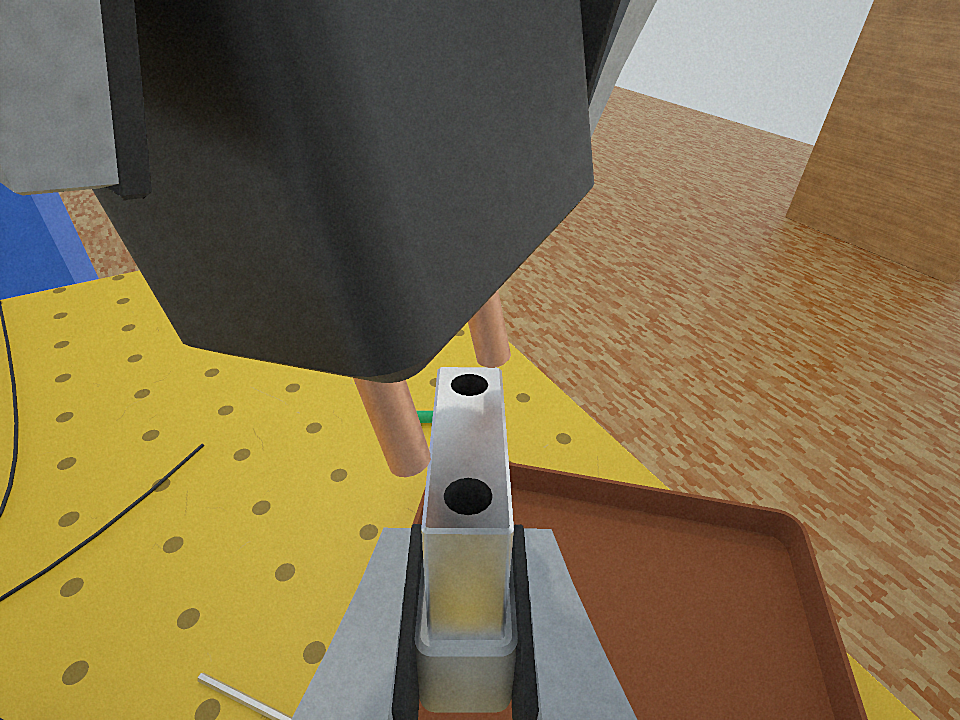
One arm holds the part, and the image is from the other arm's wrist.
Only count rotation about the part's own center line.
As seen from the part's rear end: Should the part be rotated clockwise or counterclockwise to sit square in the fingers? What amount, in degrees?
3° clockwise
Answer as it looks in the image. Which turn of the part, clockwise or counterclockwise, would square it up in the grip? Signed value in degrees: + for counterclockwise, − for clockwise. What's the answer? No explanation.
-3
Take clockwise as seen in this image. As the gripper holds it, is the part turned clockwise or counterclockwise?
Counterclockwise
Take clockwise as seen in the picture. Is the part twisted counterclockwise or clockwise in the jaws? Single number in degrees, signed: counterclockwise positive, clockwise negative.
+3
